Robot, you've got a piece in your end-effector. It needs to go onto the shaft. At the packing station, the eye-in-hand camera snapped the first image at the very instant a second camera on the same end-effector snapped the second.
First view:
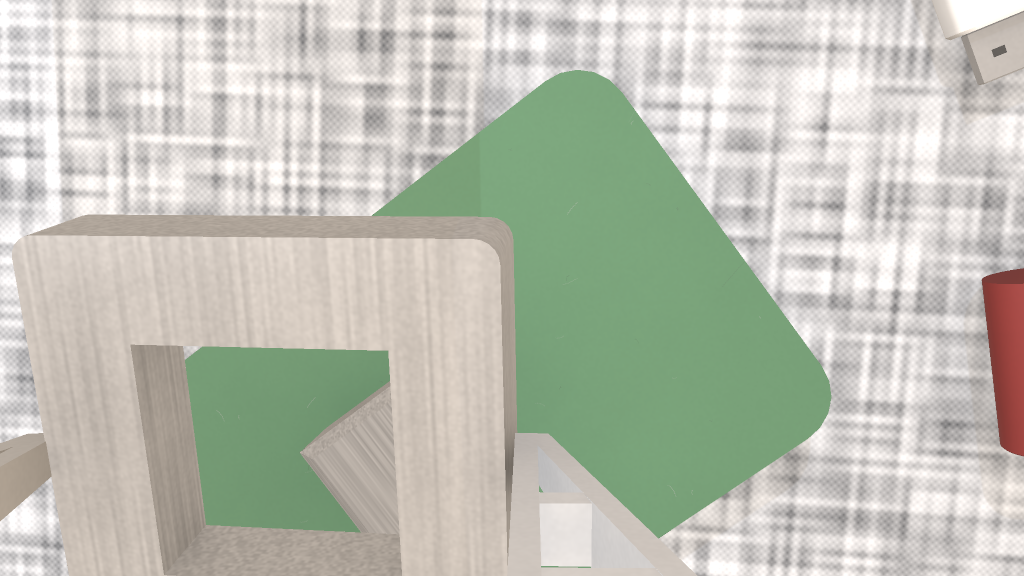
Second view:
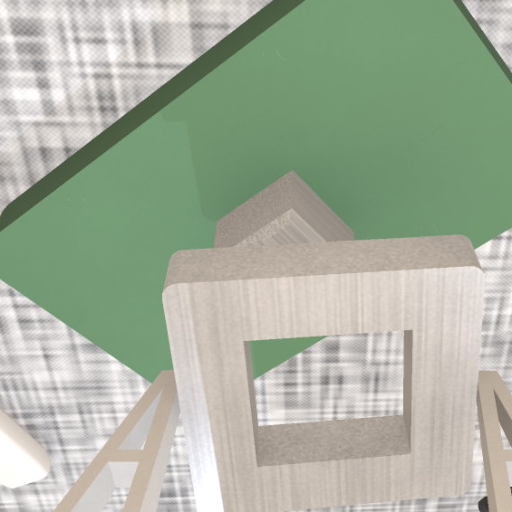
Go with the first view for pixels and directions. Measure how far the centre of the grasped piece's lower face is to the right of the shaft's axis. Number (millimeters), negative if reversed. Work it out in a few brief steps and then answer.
Leading end at (303, 426), shaft at (394, 473)
Gap along the axis ≈ 16.8 mm
Pushed straight on, it lands at (337, 398)
Its miss has a component of 55.3 px left
Scale that way ≈ 6.18 px/mm
Offset = 55.3 / 6.18 = 8.9 mm
So: -8.9

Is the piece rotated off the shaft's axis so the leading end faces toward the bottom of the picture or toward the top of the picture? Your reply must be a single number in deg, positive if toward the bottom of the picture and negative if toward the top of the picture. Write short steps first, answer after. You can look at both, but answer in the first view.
Leading end at (303, 426)
10 mm back along its center line: (277, 459)
If it were straight, that would be at (279, 447)
The difference has a component of 11.9 px toward the bottom of the picture
At about 7.47 px/mm, that's 11.9 / 7.47 = 1.6 mm
Its back end leans asin(1.6 / 10) = 9° that way, so its leading end points toward the top of the picture
So: -9

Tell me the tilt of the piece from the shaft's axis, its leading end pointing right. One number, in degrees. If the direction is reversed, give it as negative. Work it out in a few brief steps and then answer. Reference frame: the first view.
Leading end at (303, 426)
10 mm back along its center line: (277, 459)
If it were straight, that would be at (279, 447)
The difference has a component of 2.5 px left
At about 7.51 px/mm, that's 2.5 / 7.51 = 0.3 mm
Its back end leans asin(0.3 / 10) = 2° that way, so its leading end points right
So: +2

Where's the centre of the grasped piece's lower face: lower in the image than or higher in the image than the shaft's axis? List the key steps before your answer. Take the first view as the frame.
Leading end at (303, 426), shaft at (394, 473)
Gap along the axis ≈ 16.8 mm
Pushed straight on, it lands at (337, 398)
Its miss has a component of 73.6 px toward the top of the picture
Scale that way ≈ 6.12 px/mm
Offset = 73.6 / 6.12 = 12.0 mm
So: higher
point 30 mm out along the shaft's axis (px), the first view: (342, 548)
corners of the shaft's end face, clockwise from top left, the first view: (312, 459), (404, 392), (476, 486), (384, 551)
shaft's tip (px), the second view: (285, 272)
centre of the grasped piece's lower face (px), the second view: (328, 362)
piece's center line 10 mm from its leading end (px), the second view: (331, 392)
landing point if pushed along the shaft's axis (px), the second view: (327, 310)
